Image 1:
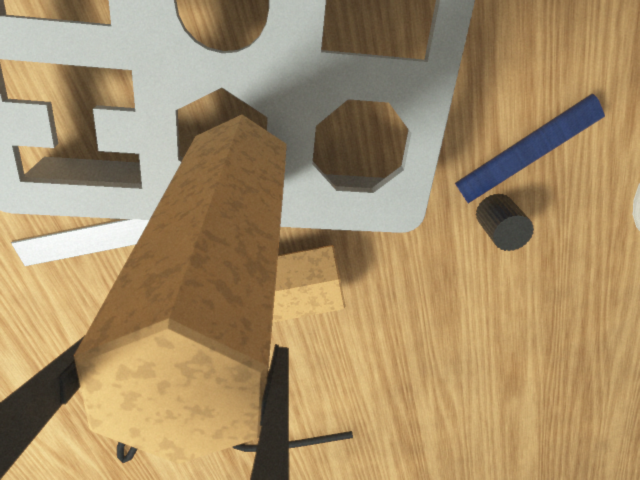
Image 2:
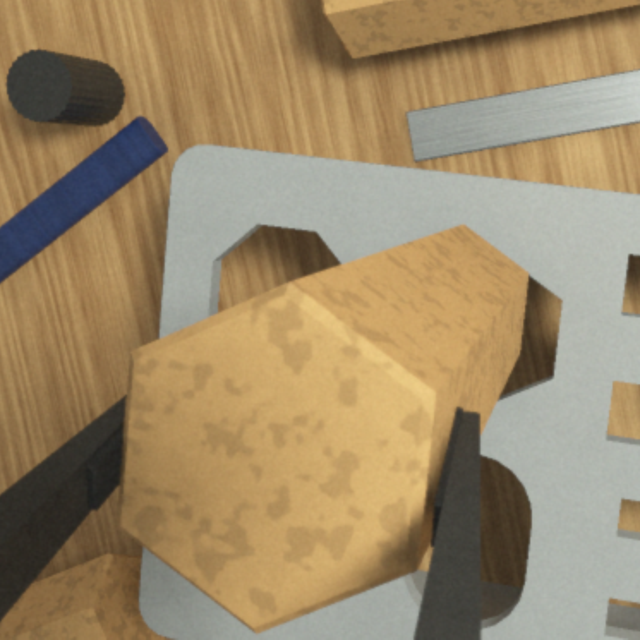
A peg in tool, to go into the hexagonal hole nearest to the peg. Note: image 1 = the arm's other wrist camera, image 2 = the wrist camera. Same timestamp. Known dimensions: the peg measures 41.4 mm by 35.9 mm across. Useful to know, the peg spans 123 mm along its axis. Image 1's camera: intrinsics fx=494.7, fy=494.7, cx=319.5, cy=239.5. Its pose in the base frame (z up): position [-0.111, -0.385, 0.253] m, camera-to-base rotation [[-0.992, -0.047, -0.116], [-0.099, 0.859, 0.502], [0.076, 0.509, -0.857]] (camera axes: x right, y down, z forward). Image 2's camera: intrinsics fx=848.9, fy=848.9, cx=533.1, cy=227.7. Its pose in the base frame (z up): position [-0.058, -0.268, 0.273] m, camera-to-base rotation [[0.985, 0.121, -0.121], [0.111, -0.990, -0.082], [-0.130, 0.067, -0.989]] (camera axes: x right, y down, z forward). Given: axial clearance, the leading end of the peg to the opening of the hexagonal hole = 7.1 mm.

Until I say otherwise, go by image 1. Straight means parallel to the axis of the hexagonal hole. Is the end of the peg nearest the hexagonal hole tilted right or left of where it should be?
right
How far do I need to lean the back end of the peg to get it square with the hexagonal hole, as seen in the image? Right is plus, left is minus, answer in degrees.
3°
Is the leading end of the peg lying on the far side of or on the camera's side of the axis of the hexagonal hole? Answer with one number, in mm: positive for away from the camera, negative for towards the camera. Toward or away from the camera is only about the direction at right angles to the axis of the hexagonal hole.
+5.5
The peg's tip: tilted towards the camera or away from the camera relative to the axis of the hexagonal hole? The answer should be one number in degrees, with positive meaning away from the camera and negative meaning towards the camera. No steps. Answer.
-1
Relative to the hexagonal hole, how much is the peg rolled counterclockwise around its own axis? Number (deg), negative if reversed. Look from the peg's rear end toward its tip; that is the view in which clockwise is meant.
0
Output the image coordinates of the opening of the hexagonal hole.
(222, 139)
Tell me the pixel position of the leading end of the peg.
(241, 163)
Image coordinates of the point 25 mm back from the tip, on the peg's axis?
(233, 189)
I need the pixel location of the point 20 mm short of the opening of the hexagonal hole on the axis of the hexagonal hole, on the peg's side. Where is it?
(217, 156)
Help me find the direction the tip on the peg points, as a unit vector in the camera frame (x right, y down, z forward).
[-0.03, -0.52, 0.85]
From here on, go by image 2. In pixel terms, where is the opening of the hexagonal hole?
(490, 330)
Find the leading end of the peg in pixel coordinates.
(455, 303)
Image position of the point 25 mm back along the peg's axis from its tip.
(436, 319)
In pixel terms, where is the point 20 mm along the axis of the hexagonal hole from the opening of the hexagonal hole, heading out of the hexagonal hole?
(475, 345)
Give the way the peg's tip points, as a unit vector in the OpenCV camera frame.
[0.08, -0.06, 0.99]
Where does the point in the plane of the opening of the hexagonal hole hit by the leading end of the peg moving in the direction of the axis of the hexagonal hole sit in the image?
(461, 299)
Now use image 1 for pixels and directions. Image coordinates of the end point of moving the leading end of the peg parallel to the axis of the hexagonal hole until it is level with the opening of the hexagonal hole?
(242, 156)
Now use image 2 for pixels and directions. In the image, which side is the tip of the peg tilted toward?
Left
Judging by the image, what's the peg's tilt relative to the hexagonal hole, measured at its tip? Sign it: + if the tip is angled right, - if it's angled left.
-3°
